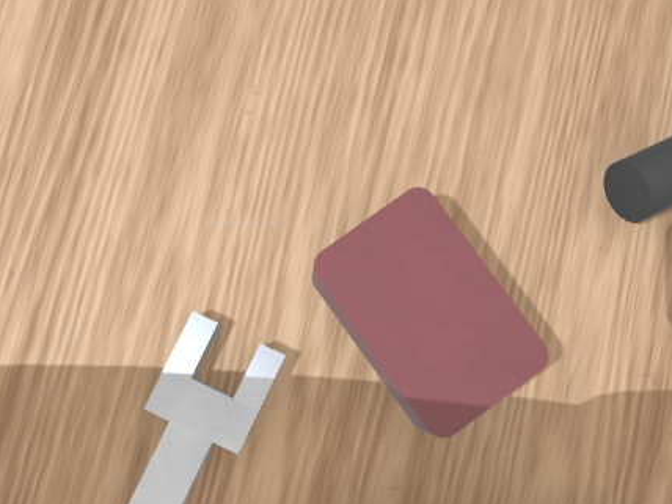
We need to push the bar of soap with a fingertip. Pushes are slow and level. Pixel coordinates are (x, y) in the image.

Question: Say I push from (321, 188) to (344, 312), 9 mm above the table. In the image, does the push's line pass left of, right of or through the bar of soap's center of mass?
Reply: Left of it

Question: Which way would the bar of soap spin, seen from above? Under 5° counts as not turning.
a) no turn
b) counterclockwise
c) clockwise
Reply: b
